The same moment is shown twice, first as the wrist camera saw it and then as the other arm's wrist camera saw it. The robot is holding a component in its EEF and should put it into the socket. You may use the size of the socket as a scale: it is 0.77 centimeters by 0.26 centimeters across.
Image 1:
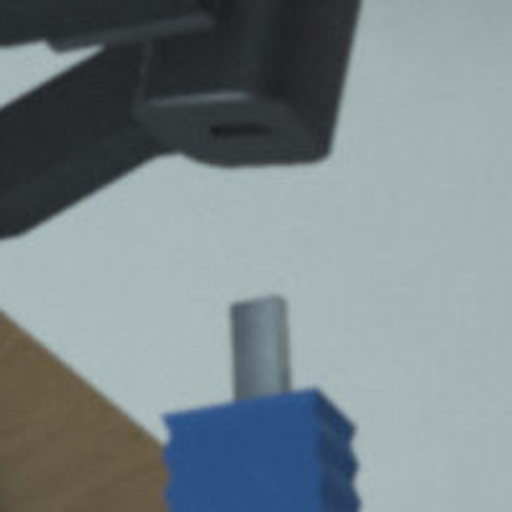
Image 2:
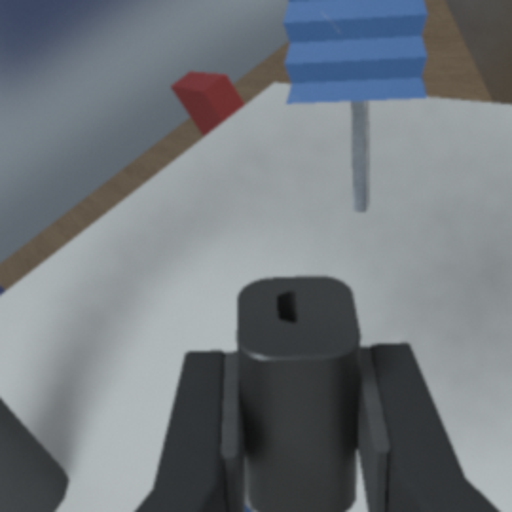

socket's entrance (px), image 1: (239, 130)
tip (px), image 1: (255, 301)
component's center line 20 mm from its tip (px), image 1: (264, 478)
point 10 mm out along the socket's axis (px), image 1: (219, 226)
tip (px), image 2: (361, 207)
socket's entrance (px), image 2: (286, 306)
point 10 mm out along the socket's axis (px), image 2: (284, 242)
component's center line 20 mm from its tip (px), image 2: (359, 40)
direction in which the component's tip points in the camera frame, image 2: [0.05, 0.96, 0.28]
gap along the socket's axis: 15 mm
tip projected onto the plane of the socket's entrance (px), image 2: (359, 304)
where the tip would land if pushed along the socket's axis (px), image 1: (282, 169)
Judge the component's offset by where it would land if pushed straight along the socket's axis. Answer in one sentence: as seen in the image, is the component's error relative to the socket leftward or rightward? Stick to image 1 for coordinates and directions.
Its error is rightward.
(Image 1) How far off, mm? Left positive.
-5 mm
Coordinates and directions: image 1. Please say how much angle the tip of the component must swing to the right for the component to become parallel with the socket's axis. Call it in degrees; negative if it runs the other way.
14
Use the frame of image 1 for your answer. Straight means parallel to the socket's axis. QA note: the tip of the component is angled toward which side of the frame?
Left
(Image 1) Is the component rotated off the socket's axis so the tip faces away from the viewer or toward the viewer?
away
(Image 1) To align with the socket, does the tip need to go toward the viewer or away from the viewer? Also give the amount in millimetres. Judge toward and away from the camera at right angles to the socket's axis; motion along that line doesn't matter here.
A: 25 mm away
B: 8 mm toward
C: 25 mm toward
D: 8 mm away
B
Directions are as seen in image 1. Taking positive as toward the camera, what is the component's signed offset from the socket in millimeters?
-8 mm
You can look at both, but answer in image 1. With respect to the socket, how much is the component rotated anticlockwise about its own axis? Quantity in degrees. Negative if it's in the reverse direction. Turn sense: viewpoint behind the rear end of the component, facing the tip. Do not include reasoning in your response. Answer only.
-10
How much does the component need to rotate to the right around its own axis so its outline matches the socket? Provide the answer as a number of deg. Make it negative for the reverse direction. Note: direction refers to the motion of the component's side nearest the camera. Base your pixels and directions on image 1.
-10
